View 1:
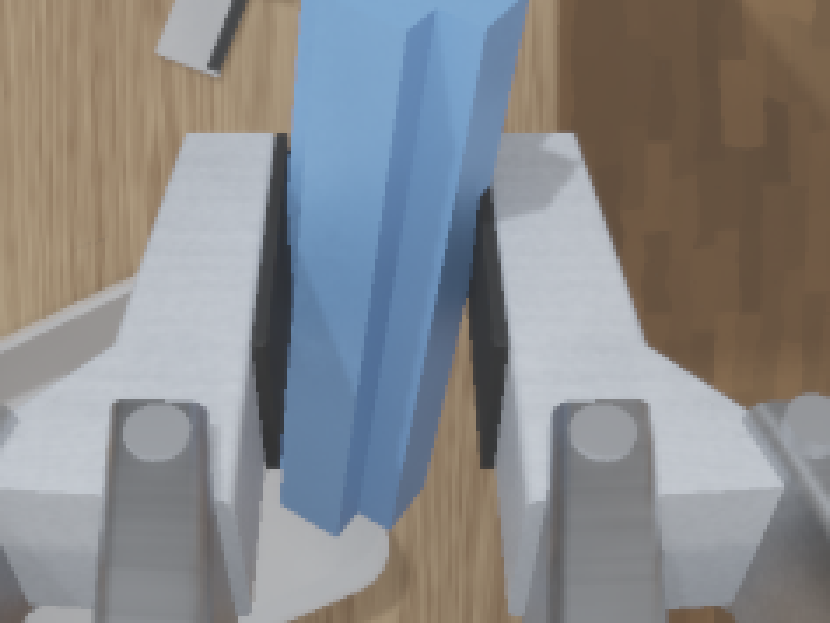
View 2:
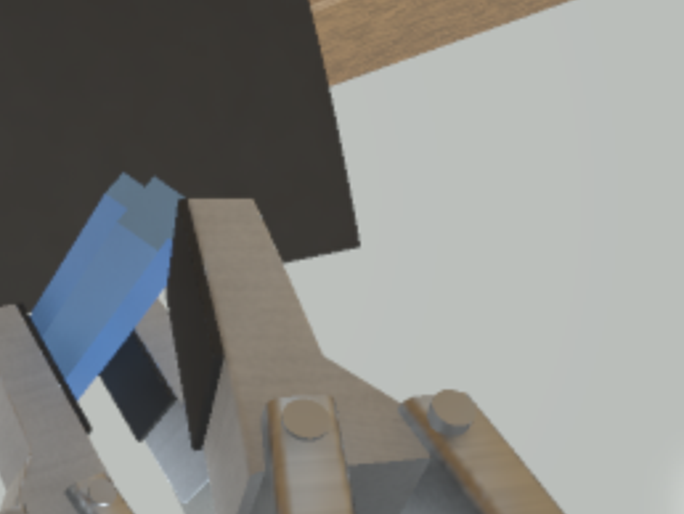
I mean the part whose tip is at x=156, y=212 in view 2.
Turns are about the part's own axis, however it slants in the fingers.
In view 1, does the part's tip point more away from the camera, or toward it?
away
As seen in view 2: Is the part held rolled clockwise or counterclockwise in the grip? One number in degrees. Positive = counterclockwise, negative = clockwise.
32
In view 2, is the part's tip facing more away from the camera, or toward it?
toward
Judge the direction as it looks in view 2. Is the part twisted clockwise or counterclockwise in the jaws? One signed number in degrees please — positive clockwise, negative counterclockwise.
-32
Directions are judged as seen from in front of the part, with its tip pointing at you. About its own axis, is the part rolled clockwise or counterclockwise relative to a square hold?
counterclockwise
